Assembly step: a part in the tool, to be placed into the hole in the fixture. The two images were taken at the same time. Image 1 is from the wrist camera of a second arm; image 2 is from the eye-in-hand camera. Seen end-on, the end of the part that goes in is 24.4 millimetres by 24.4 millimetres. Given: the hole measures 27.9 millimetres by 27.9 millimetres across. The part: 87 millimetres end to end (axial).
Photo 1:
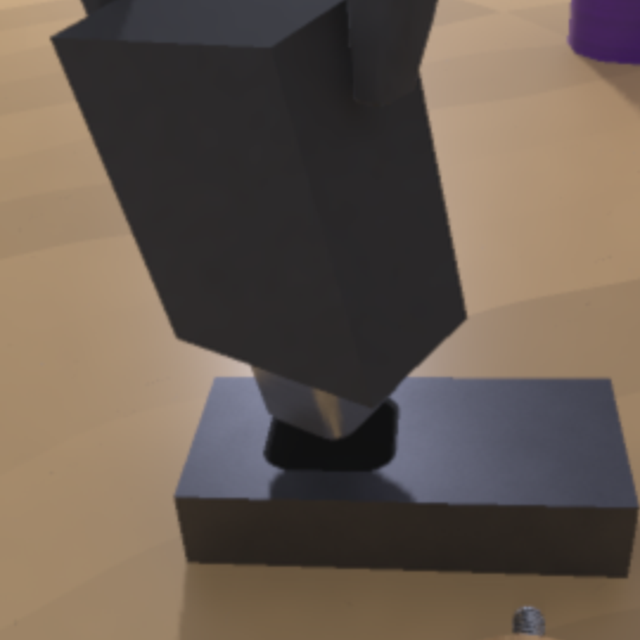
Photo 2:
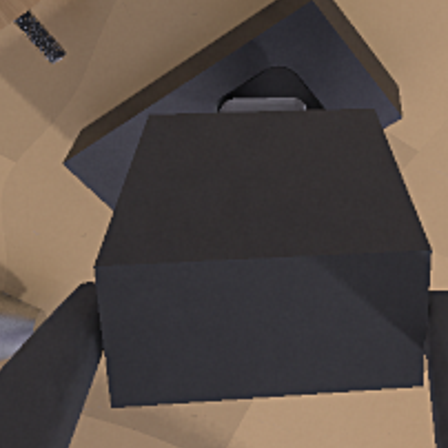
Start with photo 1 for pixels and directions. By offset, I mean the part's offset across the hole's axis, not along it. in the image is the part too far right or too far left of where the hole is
too far right
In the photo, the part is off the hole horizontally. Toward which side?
The right side
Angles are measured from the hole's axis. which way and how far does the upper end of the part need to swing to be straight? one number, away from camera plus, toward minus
+3°
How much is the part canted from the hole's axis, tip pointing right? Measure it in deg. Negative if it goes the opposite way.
+11
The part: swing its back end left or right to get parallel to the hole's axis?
Right
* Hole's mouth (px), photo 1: [332, 430]
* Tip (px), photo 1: [334, 396]
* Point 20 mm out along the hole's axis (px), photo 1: [327, 356]
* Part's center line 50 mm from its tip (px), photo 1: [272, 197]
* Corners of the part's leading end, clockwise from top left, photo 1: [264, 413], [330, 354], [407, 379], [340, 444]
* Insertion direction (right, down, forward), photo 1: [0.09, 0.80, 0.59]
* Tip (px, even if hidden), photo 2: [264, 136]
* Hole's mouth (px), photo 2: [273, 118]
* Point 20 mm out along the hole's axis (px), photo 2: [268, 156]
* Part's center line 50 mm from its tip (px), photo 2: [266, 224]
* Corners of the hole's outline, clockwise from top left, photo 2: [208, 109], [282, 61], [338, 128], [265, 171]
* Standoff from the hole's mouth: 11 mm
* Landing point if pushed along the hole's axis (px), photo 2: [267, 117]
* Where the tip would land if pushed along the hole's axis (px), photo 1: [337, 434]
